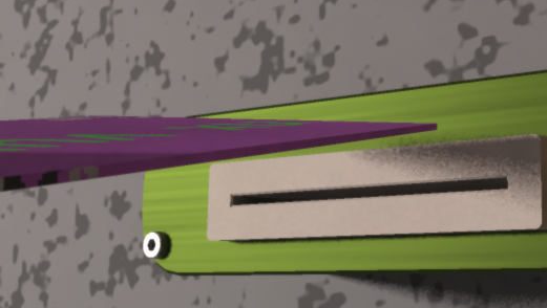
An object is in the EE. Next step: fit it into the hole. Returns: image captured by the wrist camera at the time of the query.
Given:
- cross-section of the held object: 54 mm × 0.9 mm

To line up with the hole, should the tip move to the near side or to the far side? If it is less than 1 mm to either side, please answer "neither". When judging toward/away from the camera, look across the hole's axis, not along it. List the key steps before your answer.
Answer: Tip at x=259, y=122, hole at x=356, y=192
Gap along the axis ≈ 16.6 mm
Pushed straight in, it lands at x=337, y=133
Its miss has a component of 25.9 px to the far side
Scale that way ≈ 4.85 px/mm
Offset = 25.9 / 4.85 = 5.3 mm
Answer: near side
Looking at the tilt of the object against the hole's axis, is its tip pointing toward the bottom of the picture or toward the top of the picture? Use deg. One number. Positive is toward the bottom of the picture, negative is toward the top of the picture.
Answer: -7
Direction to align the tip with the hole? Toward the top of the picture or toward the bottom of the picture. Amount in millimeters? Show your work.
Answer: Tip at x=259, y=122, hole at x=356, y=192
Gap along the axis ≈ 16.6 mm
Pushed straight in, it lands at x=337, y=133
Its miss has a component of 56.3 px toward the top of the picture
Scale that way ≈ 6.47 px/mm
Offset = 56.3 / 6.47 = 8.7 mm
Answer: down, 8.7 mm
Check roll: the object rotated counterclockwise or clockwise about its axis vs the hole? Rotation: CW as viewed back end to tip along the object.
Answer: clockwise
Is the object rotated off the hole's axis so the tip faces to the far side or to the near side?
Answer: far side
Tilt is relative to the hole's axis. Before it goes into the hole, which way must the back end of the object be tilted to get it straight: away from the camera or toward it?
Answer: The back end must be tilted 19° away from the camera.
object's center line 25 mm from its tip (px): x=159, y=130
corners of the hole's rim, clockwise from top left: x=234, y=195, x=501, y=177, x=502, y=189, x=234, y=205
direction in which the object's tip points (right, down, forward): [0.26, 0.02, 0.96]
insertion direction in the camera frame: [0.55, 0.15, 0.82]
